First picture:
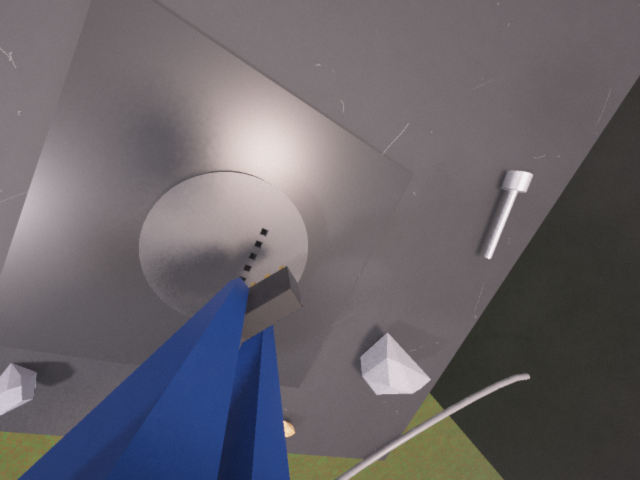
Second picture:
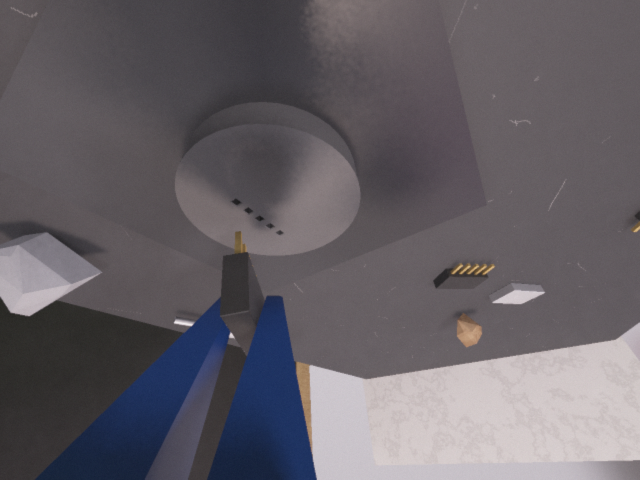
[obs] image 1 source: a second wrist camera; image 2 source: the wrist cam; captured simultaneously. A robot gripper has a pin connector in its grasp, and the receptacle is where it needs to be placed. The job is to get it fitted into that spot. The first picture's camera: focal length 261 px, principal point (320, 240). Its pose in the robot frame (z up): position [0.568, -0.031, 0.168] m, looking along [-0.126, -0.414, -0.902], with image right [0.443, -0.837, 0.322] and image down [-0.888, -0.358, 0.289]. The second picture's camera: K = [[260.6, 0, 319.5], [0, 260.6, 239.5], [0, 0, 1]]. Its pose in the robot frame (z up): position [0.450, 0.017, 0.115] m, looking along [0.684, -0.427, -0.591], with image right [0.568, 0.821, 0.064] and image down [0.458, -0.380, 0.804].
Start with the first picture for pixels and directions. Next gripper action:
Swing the pin connector's rear end 8° right and 6° farther from the camera, pivoting on its leading end. Roll it 35° counterclockwise, as seen from its rear end. Move the pin connector 2.7 mm right and 4.4 mm closer to the camera. Then push it straight in.
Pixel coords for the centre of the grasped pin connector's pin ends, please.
(254, 284)
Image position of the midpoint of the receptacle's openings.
(252, 256)
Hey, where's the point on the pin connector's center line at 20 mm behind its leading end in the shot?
(251, 302)
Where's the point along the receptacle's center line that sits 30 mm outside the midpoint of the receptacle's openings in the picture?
(258, 278)
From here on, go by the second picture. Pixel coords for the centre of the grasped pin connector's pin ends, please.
(247, 256)
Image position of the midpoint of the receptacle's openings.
(259, 219)
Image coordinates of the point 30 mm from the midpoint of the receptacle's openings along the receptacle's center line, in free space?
(255, 267)
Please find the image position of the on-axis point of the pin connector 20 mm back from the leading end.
(248, 294)
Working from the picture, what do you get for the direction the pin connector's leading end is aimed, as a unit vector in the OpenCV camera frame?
[-0.20, -0.73, 0.65]
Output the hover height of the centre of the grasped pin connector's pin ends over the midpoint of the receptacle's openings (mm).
26.5
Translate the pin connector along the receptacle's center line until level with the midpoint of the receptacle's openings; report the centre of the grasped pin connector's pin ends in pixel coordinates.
(252, 214)
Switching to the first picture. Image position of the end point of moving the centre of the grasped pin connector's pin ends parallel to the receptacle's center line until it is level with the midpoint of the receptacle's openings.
(249, 264)
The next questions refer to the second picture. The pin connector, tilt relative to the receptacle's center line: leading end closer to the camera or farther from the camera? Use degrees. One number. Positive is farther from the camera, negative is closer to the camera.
7
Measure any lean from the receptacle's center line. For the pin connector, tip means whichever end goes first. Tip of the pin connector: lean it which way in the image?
Right
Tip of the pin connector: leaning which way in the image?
Left
